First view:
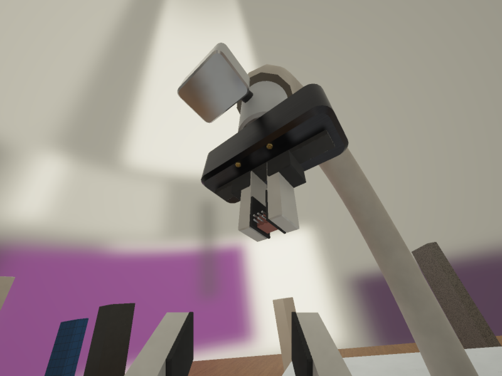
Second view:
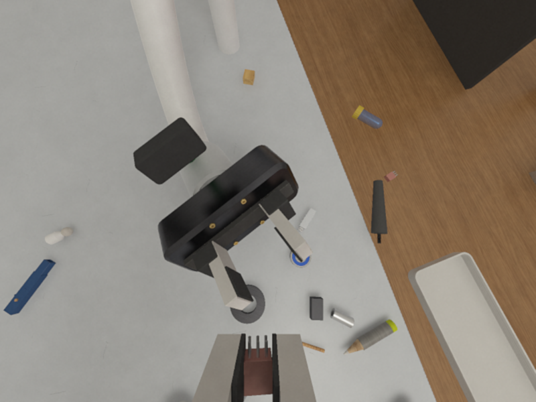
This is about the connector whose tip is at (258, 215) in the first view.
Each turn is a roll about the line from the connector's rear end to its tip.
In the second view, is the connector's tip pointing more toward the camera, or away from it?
Toward
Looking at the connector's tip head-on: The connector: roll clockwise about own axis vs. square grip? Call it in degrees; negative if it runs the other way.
-3.4
